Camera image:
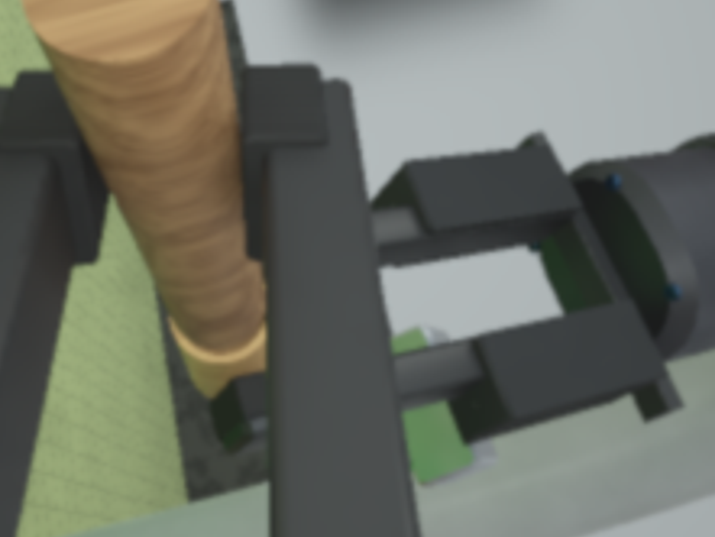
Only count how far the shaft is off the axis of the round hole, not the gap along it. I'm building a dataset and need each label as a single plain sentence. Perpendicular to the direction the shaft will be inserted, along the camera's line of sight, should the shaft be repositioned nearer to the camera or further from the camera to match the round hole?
It should be repositioned further from the camera.

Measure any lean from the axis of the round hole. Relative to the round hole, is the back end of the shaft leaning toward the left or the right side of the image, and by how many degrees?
Toward the left side, 2 degrees

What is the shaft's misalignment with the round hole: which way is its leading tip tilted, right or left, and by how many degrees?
Right, 2 degrees
